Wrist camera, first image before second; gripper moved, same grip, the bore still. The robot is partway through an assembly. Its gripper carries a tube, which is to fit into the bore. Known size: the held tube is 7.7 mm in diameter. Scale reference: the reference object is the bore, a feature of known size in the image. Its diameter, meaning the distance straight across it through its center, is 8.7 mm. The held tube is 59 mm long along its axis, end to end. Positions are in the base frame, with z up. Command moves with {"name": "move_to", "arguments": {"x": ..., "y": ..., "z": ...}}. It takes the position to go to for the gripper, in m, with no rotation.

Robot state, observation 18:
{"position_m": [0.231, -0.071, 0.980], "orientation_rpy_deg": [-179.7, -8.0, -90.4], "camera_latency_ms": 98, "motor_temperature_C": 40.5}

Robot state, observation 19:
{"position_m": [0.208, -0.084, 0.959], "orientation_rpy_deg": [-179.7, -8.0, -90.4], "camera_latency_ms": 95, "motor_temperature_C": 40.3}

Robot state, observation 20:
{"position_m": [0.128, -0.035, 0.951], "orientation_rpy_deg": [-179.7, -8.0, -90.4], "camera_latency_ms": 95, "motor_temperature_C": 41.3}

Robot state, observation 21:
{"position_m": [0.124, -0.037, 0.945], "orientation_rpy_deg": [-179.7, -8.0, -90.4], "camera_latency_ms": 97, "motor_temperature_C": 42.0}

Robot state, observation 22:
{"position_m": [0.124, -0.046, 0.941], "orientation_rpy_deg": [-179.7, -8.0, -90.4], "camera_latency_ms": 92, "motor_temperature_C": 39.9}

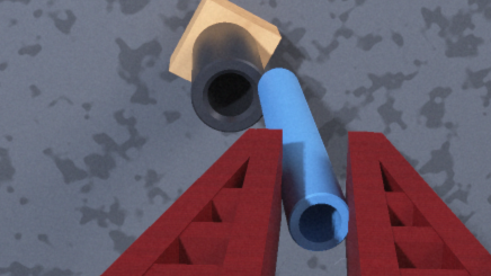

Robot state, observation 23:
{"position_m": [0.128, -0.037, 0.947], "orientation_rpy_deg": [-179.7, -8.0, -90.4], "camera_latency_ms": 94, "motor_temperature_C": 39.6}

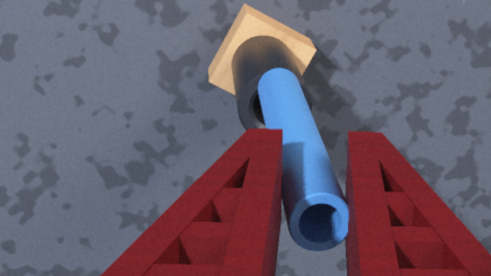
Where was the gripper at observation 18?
[0.231, -0.071, 0.980]

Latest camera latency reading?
94 ms
